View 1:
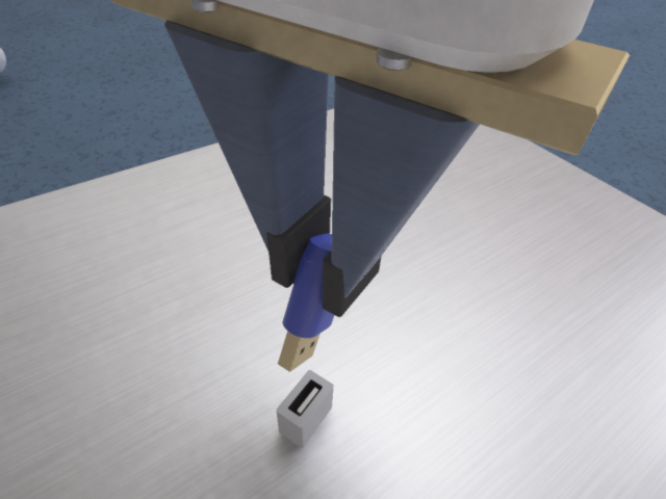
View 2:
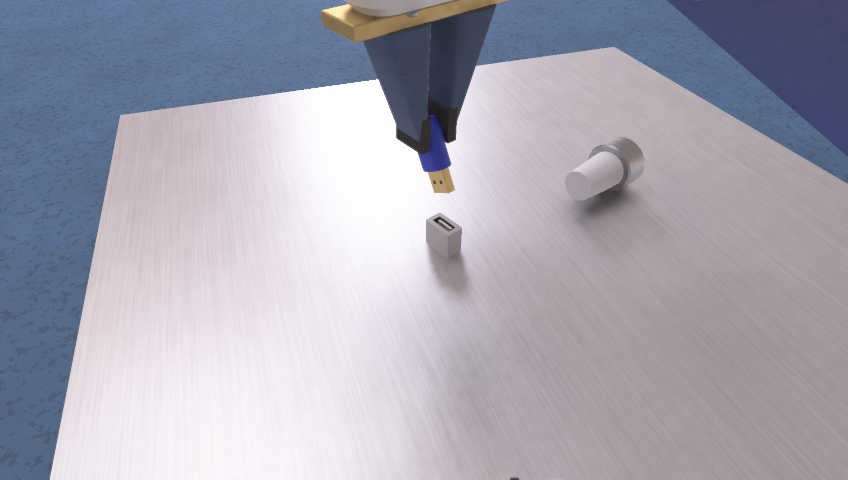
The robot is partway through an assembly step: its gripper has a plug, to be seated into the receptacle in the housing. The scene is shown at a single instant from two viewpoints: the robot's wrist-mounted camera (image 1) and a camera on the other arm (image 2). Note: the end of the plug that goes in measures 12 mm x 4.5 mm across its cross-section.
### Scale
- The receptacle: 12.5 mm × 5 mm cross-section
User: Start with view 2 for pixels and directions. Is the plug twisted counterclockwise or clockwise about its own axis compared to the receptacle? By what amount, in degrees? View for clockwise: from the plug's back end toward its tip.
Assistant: 0°

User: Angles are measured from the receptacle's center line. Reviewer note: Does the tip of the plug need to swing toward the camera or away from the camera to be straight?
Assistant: The tip needs to swing 21° away from the camera.

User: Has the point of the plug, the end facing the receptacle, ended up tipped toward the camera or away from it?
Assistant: Toward the camera

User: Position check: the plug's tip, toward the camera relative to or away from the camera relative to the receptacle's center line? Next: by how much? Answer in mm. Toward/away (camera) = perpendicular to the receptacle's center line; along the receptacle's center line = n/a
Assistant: Toward, 3 mm

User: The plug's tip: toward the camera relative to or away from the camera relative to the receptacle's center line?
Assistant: Toward

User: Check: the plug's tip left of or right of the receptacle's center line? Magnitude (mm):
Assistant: 0 mm
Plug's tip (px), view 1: (295, 360)
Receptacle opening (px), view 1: (305, 397)
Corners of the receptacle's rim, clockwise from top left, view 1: (310, 378), (323, 386), (300, 417), (287, 408)
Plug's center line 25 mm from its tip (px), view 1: (320, 282)
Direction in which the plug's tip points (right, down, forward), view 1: [-0.30, 0.89, 0.36]
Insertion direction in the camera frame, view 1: [-0.05, 0.70, 0.72]
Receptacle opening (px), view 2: (444, 223)
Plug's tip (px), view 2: (444, 191)
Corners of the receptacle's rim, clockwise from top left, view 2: (432, 220), (439, 216), (455, 227), (448, 231)
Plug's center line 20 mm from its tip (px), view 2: (432, 152)
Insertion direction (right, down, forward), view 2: [0.00, 0.75, 0.66]
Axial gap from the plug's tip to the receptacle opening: 22 mm
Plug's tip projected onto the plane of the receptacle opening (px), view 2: (443, 227)
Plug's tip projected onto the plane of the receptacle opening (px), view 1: (297, 398)

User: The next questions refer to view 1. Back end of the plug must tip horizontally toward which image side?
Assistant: Left

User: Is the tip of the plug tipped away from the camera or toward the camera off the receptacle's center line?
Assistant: Toward

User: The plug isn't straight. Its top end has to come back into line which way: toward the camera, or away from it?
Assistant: toward
